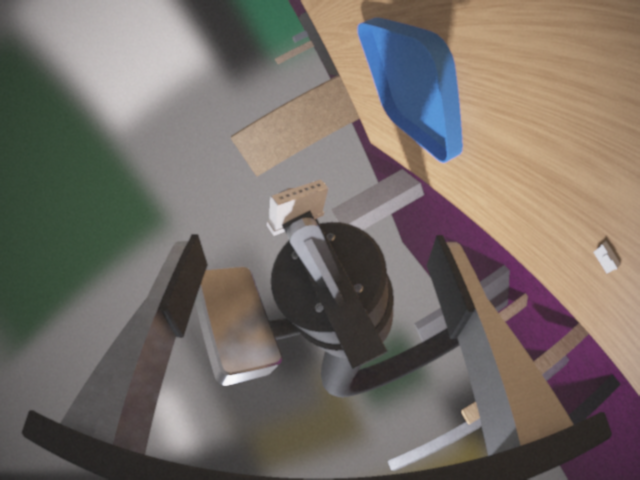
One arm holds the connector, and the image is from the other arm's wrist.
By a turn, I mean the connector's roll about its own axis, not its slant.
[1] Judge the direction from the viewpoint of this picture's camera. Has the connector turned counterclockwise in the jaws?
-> yes
